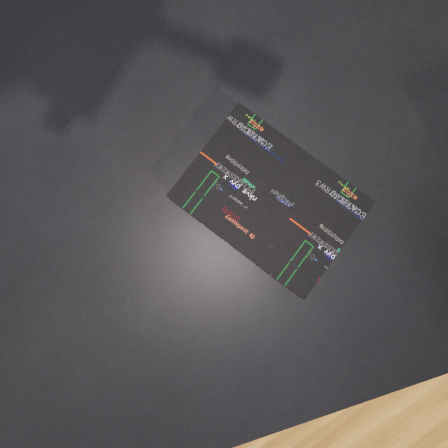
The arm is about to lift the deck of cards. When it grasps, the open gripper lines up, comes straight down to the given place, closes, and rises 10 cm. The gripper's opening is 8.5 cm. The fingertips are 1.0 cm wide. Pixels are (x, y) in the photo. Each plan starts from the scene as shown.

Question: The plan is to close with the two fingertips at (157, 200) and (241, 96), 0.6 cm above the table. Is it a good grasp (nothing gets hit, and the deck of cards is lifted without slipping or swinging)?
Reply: No.

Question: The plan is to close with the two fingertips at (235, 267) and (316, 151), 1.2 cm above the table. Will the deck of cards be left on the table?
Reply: No.

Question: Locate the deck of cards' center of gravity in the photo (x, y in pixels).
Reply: (268, 201)

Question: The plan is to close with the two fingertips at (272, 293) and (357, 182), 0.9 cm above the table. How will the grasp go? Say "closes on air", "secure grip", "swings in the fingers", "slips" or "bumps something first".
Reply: secure grip

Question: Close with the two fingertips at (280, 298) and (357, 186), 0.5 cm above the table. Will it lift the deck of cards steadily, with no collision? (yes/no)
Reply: yes

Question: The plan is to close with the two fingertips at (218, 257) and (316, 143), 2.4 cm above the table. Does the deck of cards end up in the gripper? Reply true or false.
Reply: false

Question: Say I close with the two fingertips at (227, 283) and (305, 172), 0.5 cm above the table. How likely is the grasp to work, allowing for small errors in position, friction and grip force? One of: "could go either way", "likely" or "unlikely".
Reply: unlikely

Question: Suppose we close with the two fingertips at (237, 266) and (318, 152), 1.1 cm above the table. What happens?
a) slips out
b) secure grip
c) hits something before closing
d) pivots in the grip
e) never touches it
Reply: b

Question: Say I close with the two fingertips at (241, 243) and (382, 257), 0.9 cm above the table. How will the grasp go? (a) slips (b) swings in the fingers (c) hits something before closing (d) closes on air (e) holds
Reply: c
